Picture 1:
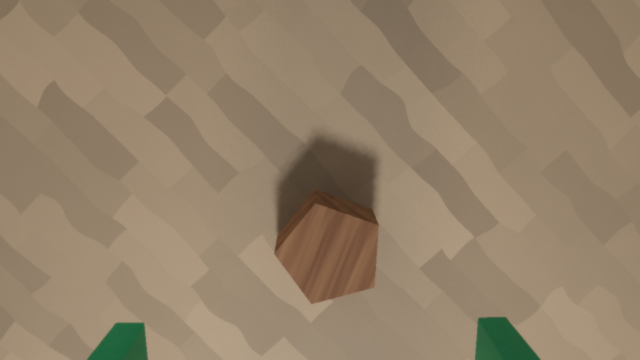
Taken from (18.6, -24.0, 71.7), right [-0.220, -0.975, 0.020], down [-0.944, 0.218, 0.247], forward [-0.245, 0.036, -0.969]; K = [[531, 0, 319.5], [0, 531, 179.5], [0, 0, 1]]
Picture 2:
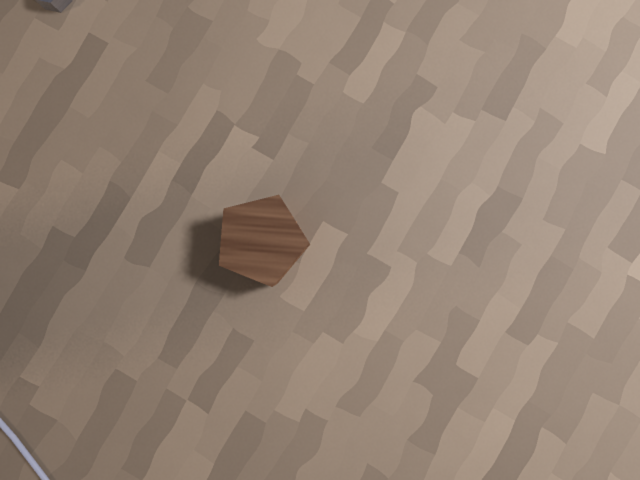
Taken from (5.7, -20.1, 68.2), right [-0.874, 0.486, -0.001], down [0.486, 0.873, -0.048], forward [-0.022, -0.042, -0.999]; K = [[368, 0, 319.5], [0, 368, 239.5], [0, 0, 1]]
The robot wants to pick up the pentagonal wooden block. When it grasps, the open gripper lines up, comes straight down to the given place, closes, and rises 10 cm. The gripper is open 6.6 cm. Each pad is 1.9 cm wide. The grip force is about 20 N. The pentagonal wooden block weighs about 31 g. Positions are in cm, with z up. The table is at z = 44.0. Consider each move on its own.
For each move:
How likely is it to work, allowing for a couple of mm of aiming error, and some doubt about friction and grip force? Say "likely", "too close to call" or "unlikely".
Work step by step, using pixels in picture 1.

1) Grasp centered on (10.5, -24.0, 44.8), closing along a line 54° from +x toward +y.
Open fingertips: (287, 175) and (401, 222)
Their height above the table: 0.8 cm
Way in: clear.
The fingers overlap it by 1.9 cm from their tips.
Width at the pads: 3.7 cm
Once gripped, the pads press on it about 20° from head-on.
Weight: about 31 g
Center of mass: (329, 245), 2.1 cm horizontally from the middle of where it's gripped
The pads can hold that.
Answer: likely

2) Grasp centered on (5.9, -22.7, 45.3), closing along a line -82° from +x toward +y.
Open fingertips: (282, 305) and (397, 264)
Their height above the table: 1.3 cm
Way in: clear.
The fingers overlap it by 1.4 cm from their tips.
Width at the pads: 3.8 cm
Once gripped, the pads press on it about 20° from head-on.
Weight: about 31 g
Center of mass: (329, 245), 2.0 cm horizontally from the middle of where it's gripped
The pads can hold that.
Answer: likely

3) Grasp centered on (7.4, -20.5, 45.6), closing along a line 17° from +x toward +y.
Open fingertips: (260, 221) and (323, 321)
Their height above the table: 1.6 cm
Way in: clear.
The fingers overlap it by 1.0 cm from their tips.
Width at the pads: 3.8 cm
Once gripped, the pads press on it about 20° from head-on.
Weight: about 31 g
Center of mass: (329, 245), 2.1 cm horizontally from the middle of where it's gripped
The pads can hold that.
Answer: likely

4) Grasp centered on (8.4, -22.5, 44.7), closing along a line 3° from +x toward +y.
Open fingertips: (309, 183) and (342, 293)
Their height above the table: 0.7 cm
Way in: clear.
The fingers overlap it by 2.0 cm from their tips.
Width at the pads: 5.1 cm
Once gripped, the pads press on it head-on.
Weight: about 31 g
Center of mass: (329, 245), 0.3 cm horizontally from the middle of where it's gripped
The pads can hold that.
Answer: likely

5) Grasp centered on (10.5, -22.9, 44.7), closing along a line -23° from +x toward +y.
Open fingertips: (314, 259) and (336, 142)
Their height above the table: 0.7 cm
Way in: a finger hits the pentagonal wooden block at (295, 282).
Answer: unlikely

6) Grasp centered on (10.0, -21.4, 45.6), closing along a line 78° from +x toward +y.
Open fingertips: (235, 223) and (362, 222)
Their height above the table: 1.6 cm
Way in: a finger hits the pentagonal wooden block at (375, 247).
Answer: unlikely
